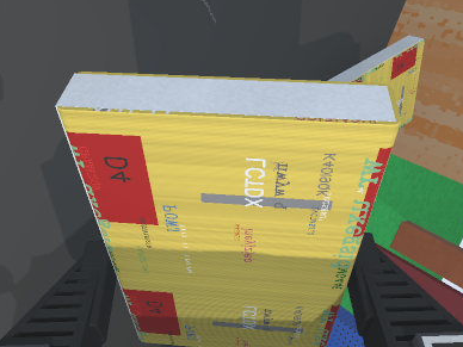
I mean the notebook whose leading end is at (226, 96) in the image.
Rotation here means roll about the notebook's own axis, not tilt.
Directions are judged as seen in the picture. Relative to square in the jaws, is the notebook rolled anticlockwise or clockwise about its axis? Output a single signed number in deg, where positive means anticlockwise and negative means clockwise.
-7
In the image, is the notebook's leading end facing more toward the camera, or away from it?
Toward
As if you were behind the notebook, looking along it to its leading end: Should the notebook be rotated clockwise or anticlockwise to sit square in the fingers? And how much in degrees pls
Clockwise, 7 degrees
